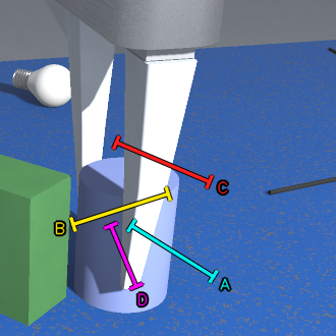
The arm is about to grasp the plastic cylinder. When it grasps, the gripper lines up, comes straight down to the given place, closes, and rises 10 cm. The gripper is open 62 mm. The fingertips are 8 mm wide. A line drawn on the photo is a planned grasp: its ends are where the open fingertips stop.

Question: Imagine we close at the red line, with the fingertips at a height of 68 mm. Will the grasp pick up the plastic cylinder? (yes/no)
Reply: no
